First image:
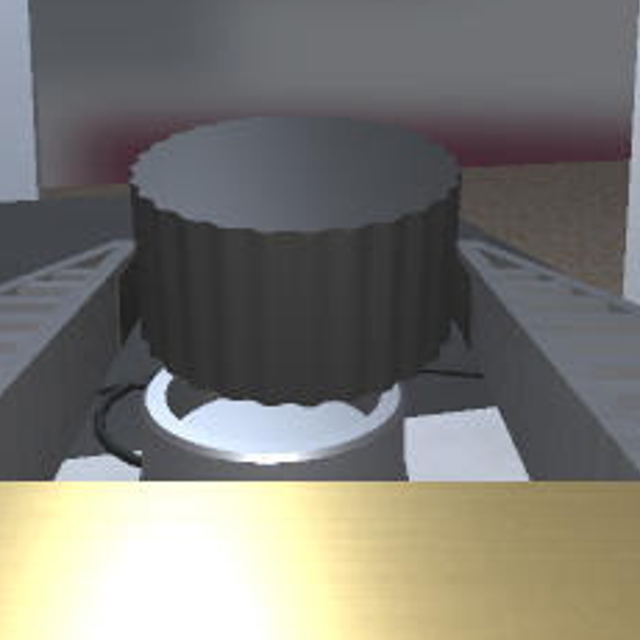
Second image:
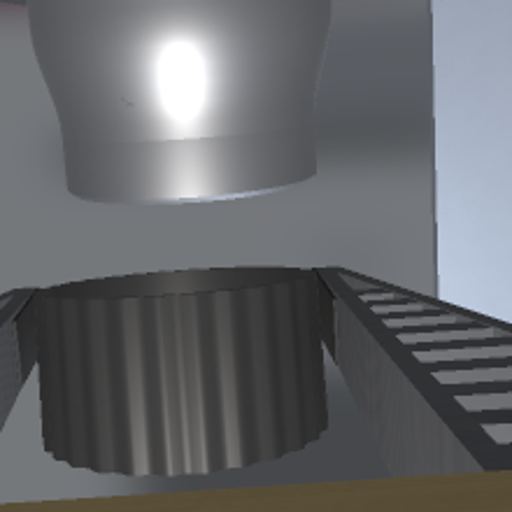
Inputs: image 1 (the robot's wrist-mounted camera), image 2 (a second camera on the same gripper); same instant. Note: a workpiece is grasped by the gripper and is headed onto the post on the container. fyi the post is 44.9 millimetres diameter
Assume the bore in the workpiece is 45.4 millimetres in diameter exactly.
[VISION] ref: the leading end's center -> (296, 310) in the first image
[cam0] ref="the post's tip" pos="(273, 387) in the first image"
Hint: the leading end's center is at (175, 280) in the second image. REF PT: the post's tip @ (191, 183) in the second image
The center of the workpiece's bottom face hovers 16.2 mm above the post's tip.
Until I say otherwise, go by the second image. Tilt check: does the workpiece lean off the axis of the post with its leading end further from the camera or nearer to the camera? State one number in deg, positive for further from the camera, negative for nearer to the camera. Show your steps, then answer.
Leading end at (175, 280)
20 mm back along its center line: (183, 394)
If it were straight, that would be at (183, 388)
The difference has a component of 8.6 px nearer to the camera
At about 2.37 px/mm, that's 8.6 / 2.37 = 3.6 mm
Its rear end leans asin(3.6 / 20) = 10° that way, so its leading end points further from the camera
Final answer: 10

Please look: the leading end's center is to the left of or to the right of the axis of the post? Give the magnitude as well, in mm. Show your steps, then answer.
Leading end at (175, 280), post at (191, 183)
Gap along the axis ≈ 16.2 mm
Pushed straight on, it lands at (168, 189)
Its miss has a component of 23.6 px to the left
Scale that way ≈ 5.63 px/mm
Offset = 23.6 / 5.63 = 4.2 mm
Final answer: 4.2 mm left

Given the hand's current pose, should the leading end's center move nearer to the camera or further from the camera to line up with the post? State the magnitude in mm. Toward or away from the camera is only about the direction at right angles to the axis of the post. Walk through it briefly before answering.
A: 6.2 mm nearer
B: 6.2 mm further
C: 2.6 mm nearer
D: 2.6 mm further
The second image: leading end at (175, 280), post at (191, 183)
The first image: leading end at (296, 310), post at (273, 387)
Let g be the gap along the axis, d the offset away from the second image's camera, and s the offset to the right in the second image
s ≈ -4.2 mm
In the second image it looks 16.9 mm out along the axis: 0.99 g - 0.14 d = 16.9
In the first image it looks 11.8 mm out along the axis: 0.9 g + 0.43 d + 0.03 s = 11.8
Solving: g = 16.2 mm, d = -6.2 mm
Final answer: B

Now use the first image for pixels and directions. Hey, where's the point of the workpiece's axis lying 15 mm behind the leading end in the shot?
(296, 225)

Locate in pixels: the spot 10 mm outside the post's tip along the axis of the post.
(273, 331)

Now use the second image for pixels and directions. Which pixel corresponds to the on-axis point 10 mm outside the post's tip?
(195, 236)

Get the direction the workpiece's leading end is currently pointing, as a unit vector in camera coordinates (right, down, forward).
[-0.07, -1.00, 0.04]

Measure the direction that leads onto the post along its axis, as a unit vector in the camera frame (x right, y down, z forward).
[-0.07, -0.99, -0.14]

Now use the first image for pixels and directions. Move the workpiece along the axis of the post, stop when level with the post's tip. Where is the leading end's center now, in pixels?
(297, 405)
